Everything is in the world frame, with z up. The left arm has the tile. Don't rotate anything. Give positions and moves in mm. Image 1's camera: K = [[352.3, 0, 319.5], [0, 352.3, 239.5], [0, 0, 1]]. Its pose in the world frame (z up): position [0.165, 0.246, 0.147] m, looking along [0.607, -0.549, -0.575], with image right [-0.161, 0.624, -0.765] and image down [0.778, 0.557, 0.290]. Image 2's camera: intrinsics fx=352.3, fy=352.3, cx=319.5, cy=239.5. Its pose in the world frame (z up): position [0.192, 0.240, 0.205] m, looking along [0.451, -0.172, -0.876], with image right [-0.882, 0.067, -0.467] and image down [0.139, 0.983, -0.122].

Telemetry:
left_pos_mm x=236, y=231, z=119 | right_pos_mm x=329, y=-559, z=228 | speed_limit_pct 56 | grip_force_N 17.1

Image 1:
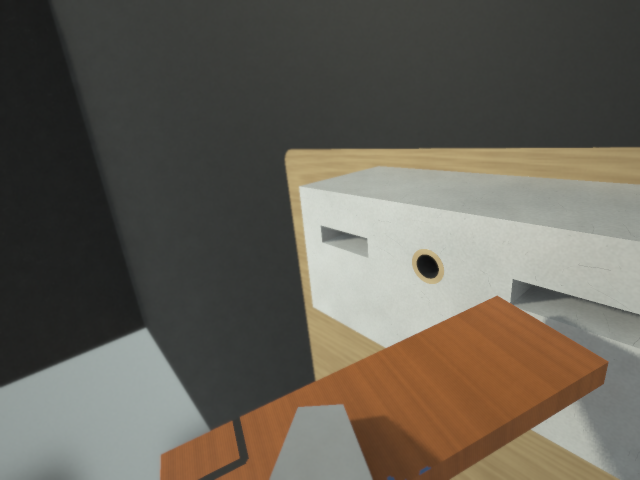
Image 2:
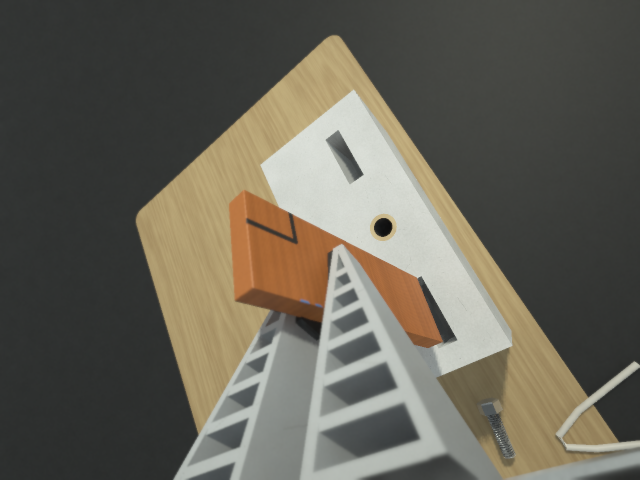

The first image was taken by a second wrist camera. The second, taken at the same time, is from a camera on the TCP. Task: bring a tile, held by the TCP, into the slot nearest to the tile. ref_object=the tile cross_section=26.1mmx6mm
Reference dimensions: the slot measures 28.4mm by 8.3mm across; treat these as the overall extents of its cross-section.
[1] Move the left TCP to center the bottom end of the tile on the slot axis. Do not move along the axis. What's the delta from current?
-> x=0, y=1, z=0
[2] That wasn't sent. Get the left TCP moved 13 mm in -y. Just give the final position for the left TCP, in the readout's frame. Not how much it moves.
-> x=236, y=218, z=119
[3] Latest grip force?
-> 17.1 N
